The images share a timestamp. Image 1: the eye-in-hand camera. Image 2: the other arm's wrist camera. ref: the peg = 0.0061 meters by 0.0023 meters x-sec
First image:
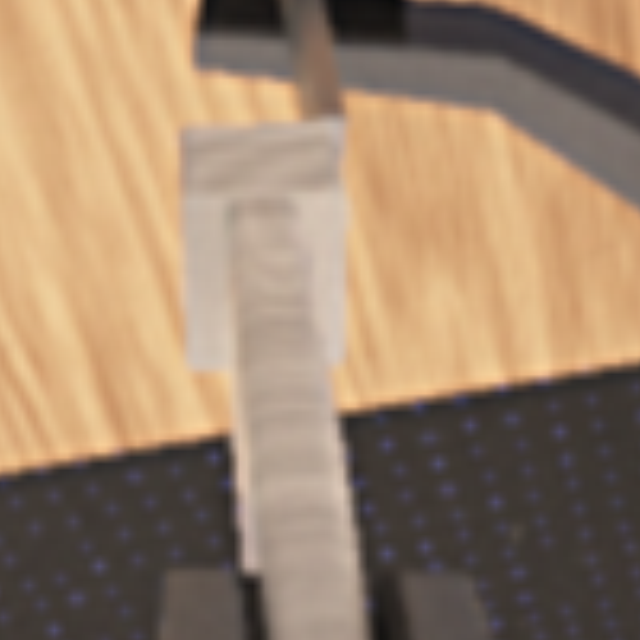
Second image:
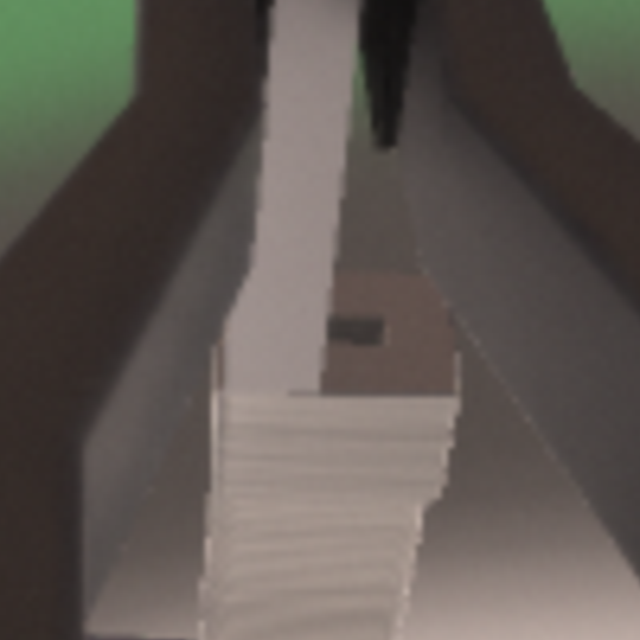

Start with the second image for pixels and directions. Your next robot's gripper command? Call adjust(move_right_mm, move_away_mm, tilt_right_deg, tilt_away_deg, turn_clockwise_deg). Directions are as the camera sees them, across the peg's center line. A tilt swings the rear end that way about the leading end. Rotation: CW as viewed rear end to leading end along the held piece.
adjust(-4.1, -6.3, 0, 0, 4)

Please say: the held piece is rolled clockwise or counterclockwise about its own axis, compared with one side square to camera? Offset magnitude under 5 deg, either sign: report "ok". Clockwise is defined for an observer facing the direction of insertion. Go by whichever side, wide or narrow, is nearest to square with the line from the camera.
clockwise
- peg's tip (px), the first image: (330, 155)
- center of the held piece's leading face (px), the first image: (256, 209)
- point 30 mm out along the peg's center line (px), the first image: (371, 377)
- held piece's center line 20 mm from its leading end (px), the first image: (273, 352)
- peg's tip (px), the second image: (270, 387)
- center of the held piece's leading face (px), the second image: (337, 329)
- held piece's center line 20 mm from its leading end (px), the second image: (314, 519)
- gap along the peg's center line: 0.2 mm
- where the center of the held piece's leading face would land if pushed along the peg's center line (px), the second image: (337, 327)
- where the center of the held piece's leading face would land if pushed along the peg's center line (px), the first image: (256, 208)
